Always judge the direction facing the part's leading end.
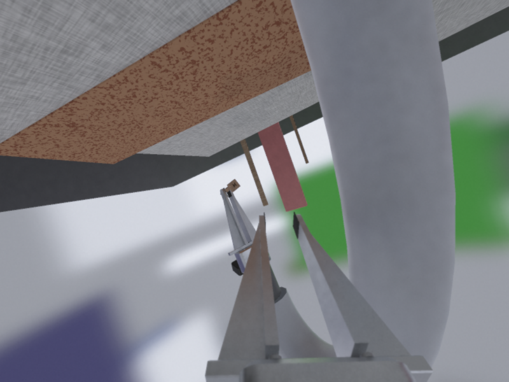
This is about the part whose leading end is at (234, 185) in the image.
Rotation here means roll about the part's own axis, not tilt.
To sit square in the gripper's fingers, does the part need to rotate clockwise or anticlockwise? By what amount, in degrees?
19° clockwise
